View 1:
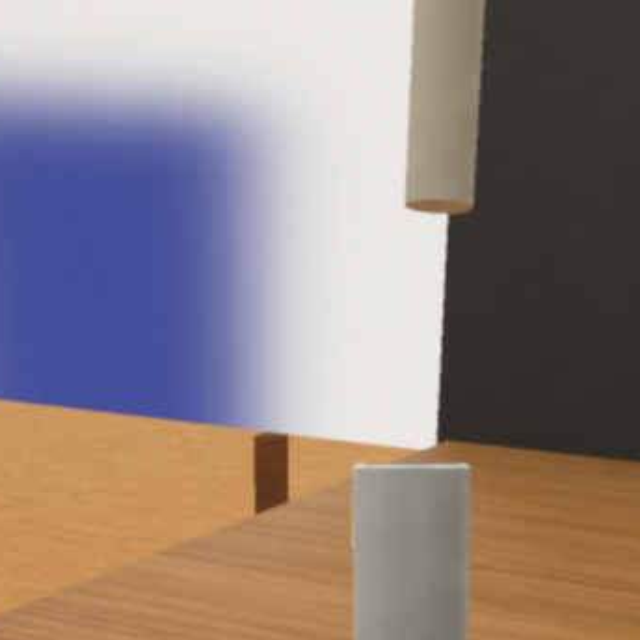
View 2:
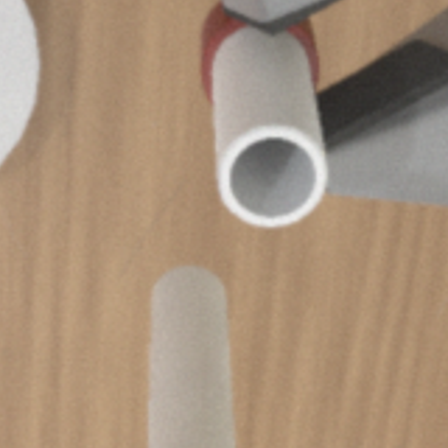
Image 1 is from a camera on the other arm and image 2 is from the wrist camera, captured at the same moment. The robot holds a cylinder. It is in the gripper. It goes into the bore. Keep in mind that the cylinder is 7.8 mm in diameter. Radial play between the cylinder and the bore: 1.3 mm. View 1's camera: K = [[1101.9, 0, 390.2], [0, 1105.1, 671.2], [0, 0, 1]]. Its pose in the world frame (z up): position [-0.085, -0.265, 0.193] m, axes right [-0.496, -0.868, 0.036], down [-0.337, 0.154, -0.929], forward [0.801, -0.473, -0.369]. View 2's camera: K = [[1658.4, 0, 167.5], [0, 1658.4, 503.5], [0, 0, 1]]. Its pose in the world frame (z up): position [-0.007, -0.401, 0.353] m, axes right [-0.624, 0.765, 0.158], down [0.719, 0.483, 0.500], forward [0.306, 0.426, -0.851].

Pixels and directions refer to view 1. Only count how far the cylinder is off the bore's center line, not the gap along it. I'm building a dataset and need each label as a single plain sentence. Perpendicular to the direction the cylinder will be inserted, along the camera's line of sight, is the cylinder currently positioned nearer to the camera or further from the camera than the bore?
It is positioned further from the camera.
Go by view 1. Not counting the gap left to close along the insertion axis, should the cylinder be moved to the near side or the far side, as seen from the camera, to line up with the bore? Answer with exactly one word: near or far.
near
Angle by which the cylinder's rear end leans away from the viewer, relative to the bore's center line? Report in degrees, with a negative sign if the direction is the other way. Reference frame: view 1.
-1
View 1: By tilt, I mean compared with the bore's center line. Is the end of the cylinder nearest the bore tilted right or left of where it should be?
left
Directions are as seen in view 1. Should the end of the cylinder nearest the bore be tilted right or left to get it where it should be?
right
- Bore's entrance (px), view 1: (411, 464)
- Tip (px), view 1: (438, 206)
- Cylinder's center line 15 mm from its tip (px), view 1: (445, 62)
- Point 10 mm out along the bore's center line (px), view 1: (411, 369)
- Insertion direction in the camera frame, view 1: [0.00, 0.98, 0.19]
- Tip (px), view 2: (188, 299)
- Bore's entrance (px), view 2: (272, 178)
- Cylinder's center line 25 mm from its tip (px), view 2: (191, 422)
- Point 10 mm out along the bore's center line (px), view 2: (277, 216)
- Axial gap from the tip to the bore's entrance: 2.9 cm
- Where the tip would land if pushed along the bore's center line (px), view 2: (186, 181)
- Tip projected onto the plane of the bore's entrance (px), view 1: (436, 463)
